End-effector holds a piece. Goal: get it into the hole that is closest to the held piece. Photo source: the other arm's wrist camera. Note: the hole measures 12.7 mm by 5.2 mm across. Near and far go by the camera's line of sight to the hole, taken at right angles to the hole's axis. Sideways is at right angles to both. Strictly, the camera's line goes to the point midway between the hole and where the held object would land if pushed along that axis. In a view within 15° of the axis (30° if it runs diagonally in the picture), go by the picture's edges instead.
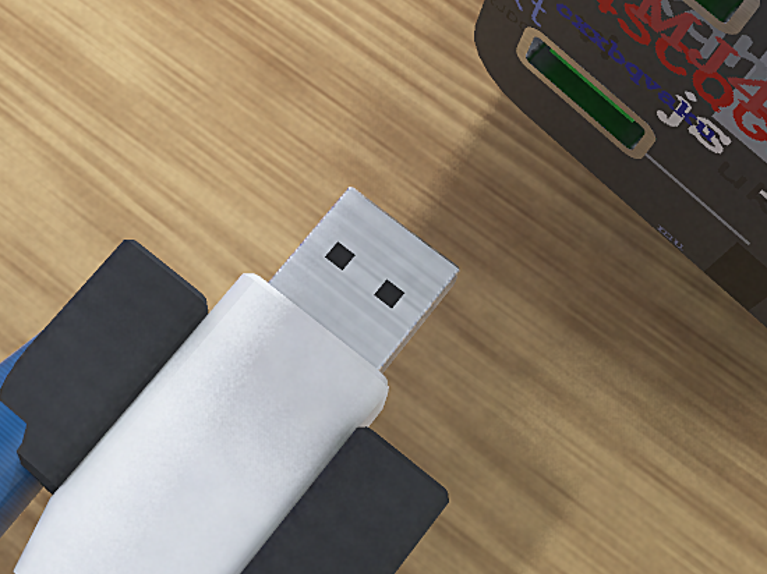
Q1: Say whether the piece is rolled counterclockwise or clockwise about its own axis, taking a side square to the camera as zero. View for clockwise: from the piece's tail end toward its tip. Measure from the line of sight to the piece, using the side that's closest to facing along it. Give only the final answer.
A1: Counterclockwise

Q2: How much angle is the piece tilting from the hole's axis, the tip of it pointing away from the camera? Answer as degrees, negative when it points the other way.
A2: 0.7

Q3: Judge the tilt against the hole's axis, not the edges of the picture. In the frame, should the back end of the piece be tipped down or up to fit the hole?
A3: up

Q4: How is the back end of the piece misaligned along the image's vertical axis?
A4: Tilted down

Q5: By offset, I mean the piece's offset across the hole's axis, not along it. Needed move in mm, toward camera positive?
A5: 3.4 mm

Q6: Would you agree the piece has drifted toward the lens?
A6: No
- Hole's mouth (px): x=584, y=93
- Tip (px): x=403, y=233
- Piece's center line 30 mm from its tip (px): x=179, y=504
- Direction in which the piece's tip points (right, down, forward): [0.64, -0.72, 0.28]

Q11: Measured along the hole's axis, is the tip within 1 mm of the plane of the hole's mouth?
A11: No
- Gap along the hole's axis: 19.9 mm
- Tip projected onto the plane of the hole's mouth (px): x=553, y=86
